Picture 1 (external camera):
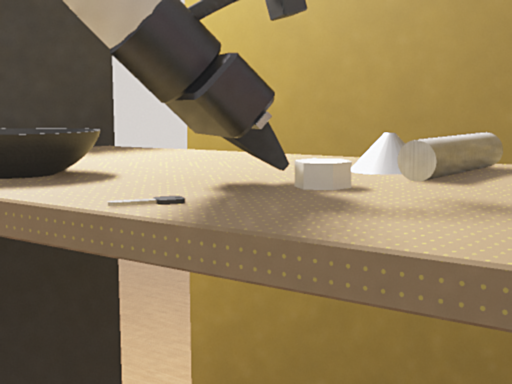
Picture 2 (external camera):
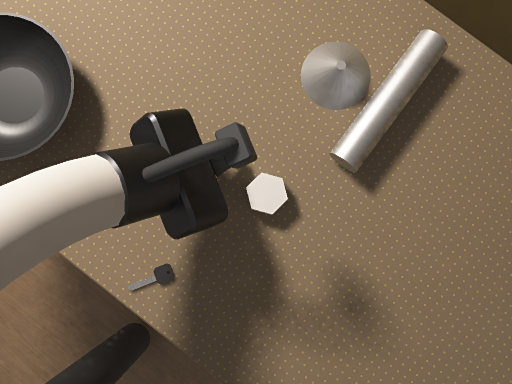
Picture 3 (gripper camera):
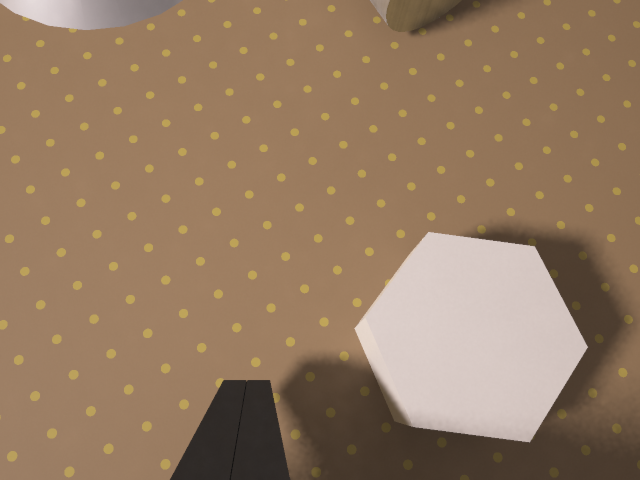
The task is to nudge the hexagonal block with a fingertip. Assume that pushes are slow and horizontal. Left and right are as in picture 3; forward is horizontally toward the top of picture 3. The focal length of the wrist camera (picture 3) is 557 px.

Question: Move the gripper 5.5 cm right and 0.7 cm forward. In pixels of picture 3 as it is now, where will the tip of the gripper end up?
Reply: (489, 361)

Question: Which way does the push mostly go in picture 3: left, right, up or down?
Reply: right

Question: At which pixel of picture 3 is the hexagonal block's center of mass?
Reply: (461, 337)

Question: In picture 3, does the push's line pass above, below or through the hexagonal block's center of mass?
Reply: Below it

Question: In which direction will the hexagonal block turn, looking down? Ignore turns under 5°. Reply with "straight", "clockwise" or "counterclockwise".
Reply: counterclockwise

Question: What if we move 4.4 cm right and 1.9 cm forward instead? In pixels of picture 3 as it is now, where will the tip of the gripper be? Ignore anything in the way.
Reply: (439, 305)

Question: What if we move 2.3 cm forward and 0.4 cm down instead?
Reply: (252, 290)

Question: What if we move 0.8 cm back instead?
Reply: (246, 431)

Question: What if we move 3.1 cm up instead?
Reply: (233, 392)
